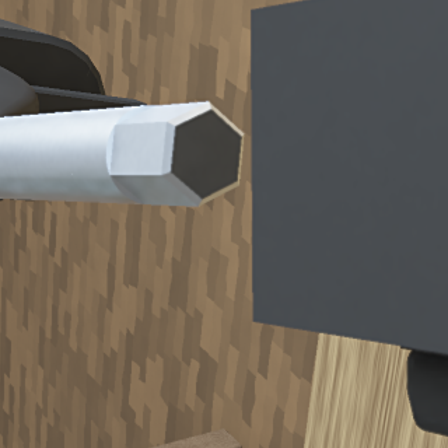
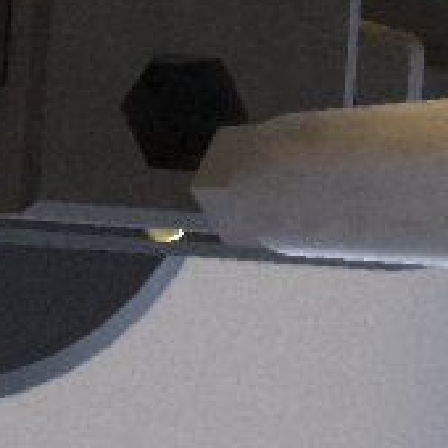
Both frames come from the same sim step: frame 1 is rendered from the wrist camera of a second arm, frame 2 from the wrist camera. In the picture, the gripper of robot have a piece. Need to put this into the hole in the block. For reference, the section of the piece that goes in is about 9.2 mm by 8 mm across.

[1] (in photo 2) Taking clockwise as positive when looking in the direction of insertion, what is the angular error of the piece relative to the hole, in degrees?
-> -7°

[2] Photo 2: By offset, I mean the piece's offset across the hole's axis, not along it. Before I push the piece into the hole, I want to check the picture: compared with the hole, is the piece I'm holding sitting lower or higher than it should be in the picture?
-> lower

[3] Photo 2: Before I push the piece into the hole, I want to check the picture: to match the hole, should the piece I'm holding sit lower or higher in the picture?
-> higher

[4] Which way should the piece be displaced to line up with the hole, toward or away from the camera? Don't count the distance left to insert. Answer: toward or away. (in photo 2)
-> toward

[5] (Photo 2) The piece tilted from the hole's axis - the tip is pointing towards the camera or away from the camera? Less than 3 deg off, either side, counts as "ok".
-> ok
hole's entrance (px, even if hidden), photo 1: (327, 176)
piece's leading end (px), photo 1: (206, 153)
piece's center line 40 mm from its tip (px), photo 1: (18, 157)
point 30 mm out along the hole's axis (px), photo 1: (150, 175)
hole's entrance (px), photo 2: (185, 112)
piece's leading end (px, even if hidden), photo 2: (251, 185)
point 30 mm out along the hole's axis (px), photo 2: (323, 97)
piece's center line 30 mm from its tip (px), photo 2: (411, 182)
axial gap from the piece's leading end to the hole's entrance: 10.7 mm
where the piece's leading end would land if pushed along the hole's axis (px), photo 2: (206, 185)
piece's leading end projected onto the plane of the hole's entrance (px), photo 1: (276, 152)
